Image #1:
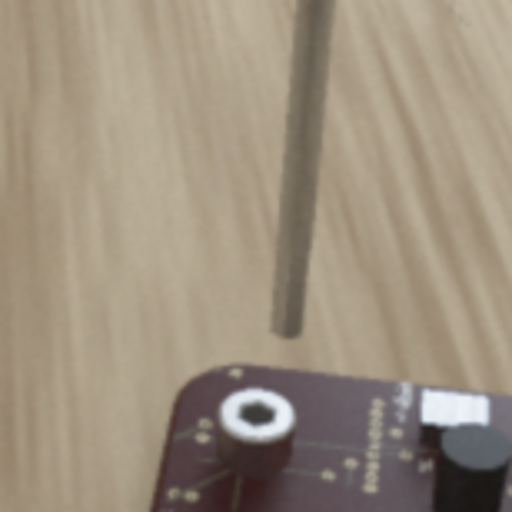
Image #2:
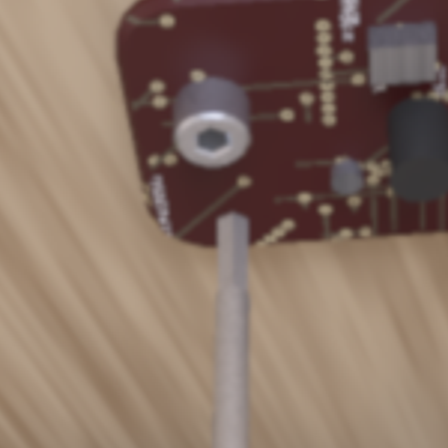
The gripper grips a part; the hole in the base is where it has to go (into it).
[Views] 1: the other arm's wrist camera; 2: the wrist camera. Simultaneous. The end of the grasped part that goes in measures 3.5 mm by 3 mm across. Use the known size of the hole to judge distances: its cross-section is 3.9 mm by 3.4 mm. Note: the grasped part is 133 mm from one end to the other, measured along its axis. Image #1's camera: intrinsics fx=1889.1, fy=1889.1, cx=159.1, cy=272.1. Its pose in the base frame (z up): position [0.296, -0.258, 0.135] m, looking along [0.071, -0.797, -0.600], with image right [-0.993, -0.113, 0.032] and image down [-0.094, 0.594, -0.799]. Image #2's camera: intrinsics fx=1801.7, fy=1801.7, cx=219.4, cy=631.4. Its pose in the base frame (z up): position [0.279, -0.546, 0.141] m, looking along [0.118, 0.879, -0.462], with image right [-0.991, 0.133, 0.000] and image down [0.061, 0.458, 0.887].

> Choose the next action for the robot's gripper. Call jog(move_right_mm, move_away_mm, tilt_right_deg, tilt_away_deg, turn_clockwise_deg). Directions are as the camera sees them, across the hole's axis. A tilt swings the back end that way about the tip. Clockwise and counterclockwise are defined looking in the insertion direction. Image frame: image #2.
jog(-2.2, 0.1, 1, 4, -6)
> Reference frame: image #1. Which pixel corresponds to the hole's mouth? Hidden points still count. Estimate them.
(257, 413)
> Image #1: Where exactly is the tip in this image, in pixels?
(286, 331)
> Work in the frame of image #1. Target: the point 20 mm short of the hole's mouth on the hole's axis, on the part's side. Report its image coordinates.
(270, 254)
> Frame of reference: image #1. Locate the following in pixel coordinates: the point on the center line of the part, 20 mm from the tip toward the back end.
(302, 153)
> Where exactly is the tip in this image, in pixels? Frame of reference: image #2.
(233, 223)
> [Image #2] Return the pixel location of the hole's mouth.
(212, 142)
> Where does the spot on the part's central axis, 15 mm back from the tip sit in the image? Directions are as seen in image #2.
(232, 336)
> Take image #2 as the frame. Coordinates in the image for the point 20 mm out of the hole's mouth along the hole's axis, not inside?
(211, 294)
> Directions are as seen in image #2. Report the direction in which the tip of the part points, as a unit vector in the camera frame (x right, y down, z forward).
[0.01, -0.85, 0.52]
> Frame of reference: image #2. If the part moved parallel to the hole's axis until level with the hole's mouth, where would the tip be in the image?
(233, 141)
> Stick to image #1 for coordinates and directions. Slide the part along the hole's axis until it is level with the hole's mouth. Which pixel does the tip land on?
(278, 416)
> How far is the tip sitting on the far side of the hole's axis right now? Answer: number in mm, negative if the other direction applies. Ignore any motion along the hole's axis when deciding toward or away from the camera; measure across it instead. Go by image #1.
-0.2
